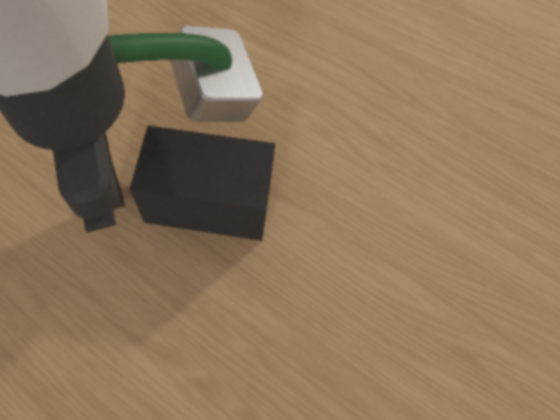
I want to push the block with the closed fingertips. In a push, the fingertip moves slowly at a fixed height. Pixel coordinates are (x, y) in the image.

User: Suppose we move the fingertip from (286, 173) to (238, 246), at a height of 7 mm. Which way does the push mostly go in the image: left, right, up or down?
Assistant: down

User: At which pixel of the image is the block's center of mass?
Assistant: (206, 185)

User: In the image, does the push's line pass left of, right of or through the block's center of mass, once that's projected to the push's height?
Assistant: Right of it

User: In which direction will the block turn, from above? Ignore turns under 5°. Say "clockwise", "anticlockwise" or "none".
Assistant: clockwise
